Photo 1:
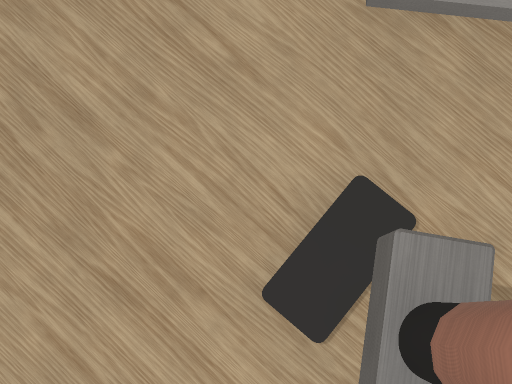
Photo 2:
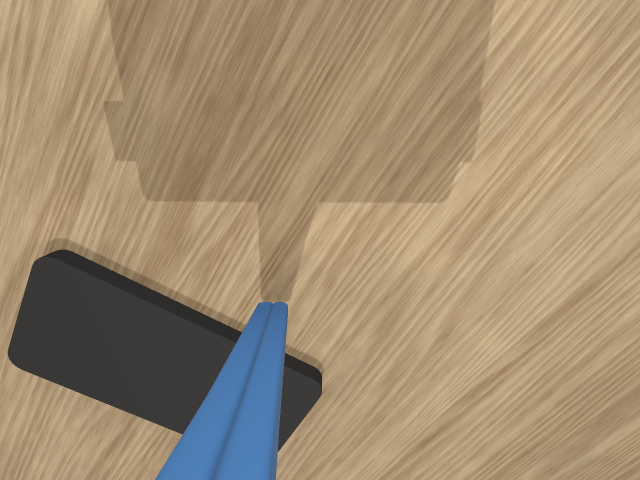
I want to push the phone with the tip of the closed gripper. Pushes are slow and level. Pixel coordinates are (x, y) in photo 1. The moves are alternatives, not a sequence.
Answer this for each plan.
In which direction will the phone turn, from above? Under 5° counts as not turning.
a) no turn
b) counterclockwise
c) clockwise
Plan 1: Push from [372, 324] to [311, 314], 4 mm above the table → c
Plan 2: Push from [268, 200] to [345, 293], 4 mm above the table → b
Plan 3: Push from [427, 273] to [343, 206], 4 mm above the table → b
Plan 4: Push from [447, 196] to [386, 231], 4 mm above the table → a
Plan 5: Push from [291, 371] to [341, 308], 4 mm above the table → b
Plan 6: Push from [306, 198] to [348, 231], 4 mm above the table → c
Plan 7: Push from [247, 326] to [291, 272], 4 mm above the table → c
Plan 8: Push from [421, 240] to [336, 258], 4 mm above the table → b
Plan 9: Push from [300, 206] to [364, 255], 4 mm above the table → c
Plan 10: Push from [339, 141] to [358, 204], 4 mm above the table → c
